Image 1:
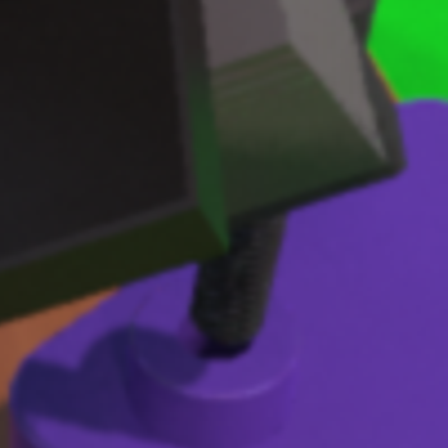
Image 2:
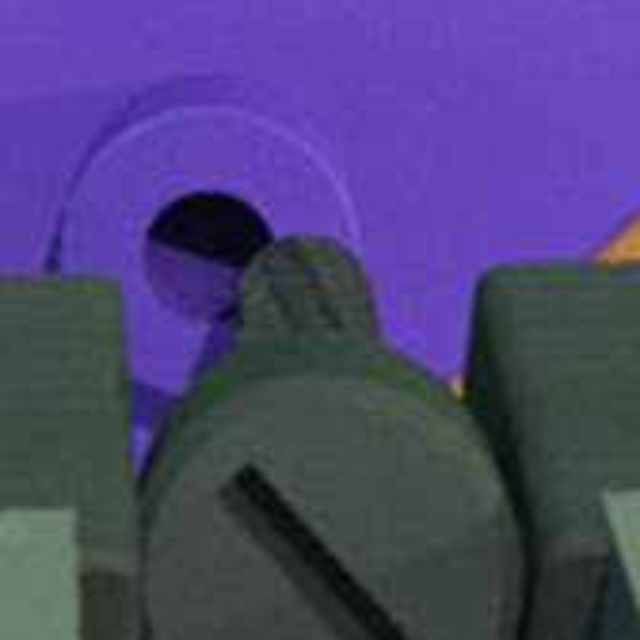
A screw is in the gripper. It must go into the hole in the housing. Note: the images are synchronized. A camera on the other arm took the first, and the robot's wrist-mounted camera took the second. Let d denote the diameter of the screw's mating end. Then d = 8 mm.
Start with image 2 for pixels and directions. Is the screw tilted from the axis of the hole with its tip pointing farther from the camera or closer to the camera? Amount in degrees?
5° farther
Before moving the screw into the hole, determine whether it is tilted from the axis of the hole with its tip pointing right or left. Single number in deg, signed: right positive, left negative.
0
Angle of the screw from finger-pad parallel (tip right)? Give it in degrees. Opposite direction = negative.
7
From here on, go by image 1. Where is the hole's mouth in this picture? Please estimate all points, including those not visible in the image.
(215, 333)
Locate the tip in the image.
(225, 318)
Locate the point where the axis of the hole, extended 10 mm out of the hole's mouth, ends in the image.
(221, 266)
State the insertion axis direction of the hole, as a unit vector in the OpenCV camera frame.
[-0.05, 0.77, 0.64]
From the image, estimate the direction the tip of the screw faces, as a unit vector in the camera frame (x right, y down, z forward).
[-0.14, 0.77, 0.62]
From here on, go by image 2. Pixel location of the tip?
(305, 299)
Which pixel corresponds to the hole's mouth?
(209, 256)
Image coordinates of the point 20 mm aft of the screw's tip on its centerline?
(311, 396)
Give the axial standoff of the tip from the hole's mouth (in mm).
8.1
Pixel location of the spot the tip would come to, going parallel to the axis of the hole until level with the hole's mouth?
(302, 256)
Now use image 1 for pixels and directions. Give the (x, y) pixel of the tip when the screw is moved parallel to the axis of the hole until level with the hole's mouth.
(220, 372)
